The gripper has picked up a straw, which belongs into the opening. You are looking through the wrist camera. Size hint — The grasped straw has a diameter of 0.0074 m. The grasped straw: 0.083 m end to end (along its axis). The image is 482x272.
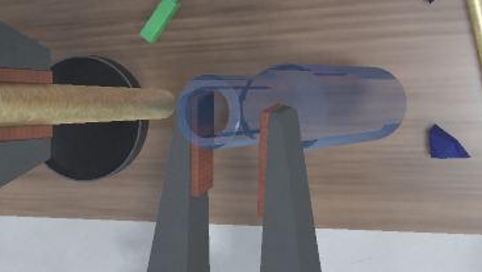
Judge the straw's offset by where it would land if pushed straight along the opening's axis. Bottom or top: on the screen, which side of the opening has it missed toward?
top
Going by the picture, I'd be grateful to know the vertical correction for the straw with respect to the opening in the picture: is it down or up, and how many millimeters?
Down, 2.6 mm
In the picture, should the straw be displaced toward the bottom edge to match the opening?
Yes
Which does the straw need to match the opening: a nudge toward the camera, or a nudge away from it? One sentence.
It needs a nudge toward the camera.
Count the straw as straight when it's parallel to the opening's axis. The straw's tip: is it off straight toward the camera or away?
Away, by 15°.
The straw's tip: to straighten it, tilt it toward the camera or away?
Toward, by 15°.
